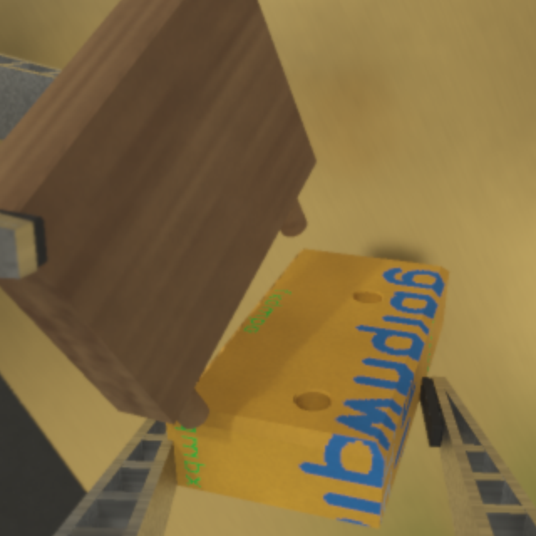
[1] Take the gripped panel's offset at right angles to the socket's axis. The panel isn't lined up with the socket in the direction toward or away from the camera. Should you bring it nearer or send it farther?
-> Farther

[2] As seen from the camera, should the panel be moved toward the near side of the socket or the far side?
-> far

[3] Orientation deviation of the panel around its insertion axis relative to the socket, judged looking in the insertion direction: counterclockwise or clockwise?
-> clockwise

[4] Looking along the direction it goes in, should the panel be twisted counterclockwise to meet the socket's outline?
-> Yes.

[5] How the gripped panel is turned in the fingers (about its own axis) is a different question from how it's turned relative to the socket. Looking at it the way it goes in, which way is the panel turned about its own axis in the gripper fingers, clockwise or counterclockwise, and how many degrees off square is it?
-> 14° clockwise

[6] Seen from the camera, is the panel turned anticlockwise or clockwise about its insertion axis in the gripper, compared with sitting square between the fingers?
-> Clockwise

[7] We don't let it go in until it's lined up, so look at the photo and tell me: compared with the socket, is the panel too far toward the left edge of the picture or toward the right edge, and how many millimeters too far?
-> Toward the left edge, 17.0 mm

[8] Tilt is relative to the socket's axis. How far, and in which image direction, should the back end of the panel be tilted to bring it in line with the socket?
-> 18° to the right

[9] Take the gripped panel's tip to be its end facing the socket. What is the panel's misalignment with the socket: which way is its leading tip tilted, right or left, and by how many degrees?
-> Right, 18 degrees

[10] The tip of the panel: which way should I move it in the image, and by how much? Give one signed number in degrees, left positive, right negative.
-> 18°

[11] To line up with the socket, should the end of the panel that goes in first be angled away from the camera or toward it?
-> toward
